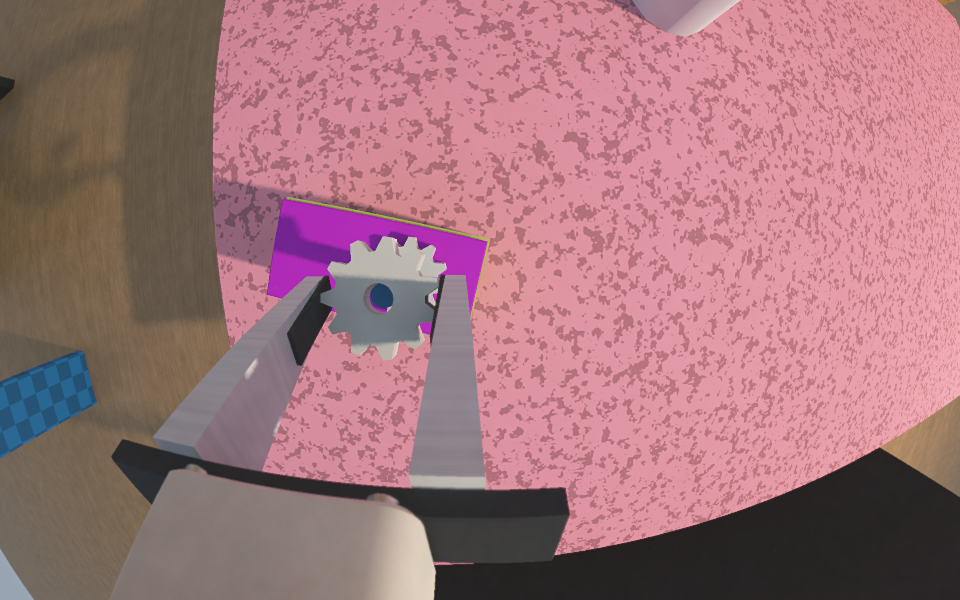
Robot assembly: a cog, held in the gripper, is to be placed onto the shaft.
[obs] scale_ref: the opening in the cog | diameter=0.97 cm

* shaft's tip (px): (383, 294)
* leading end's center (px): (383, 297)
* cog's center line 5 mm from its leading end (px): (380, 298)
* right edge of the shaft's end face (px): (397, 294)
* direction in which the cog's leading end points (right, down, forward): [0.00, -0.07, 1.00]
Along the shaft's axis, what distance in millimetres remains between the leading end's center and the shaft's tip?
Hard to tell when looking along the axis: roughly 3 to 18 mm. A look from the side would settle it.
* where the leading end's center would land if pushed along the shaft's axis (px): (387, 294)
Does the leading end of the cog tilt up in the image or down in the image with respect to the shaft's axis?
down
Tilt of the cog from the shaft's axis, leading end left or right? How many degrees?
right, 2°
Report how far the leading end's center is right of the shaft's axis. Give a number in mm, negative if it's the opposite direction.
1.2
